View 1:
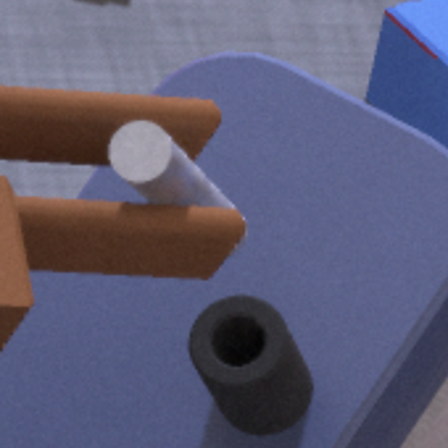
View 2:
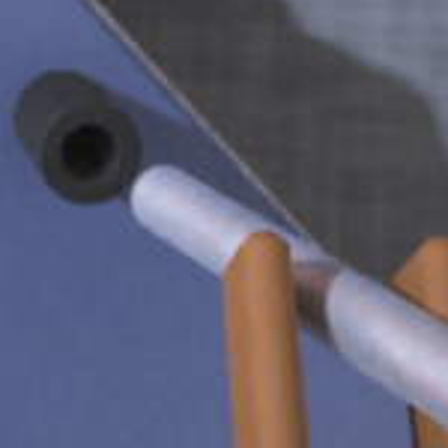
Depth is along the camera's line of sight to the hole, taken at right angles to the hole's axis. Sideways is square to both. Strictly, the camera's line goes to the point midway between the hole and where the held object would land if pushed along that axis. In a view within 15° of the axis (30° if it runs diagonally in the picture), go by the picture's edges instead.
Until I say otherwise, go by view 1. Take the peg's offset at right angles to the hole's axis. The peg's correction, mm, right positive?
-3.6 mm
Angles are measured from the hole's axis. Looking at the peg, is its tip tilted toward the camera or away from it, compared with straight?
away
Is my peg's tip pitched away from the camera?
Yes.
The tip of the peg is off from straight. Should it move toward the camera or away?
toward
